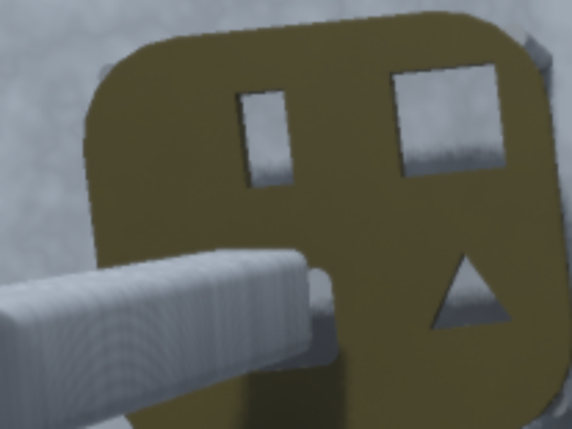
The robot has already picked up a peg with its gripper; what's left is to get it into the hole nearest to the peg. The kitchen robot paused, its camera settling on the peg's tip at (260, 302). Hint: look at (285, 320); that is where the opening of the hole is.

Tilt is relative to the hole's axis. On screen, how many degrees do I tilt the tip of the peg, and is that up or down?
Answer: 5°, down
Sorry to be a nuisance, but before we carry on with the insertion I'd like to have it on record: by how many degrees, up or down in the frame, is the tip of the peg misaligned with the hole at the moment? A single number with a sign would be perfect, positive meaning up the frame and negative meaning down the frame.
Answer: +5°
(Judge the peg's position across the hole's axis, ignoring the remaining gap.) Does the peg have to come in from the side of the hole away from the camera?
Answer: No
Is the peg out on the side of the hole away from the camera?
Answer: No
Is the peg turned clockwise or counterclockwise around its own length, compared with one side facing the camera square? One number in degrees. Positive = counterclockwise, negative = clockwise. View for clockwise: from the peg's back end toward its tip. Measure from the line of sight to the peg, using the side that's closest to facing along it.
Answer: -14
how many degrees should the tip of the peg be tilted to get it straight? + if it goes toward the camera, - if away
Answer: -8°
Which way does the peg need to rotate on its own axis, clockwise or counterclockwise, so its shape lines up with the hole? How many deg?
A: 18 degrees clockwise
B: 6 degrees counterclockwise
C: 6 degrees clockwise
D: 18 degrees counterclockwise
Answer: B
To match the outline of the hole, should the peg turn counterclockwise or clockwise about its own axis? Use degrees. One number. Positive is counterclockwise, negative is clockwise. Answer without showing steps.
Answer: +6
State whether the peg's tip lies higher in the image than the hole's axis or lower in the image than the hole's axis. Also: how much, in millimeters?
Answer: 3.6 mm higher
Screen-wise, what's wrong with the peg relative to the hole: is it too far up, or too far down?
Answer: It's too far up on the screen.
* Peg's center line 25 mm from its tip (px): (167, 325)
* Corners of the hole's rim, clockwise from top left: (230, 277), (329, 266), (340, 363), (242, 374)
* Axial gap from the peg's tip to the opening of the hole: 17.5 mm
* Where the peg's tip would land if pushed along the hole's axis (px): (300, 299)
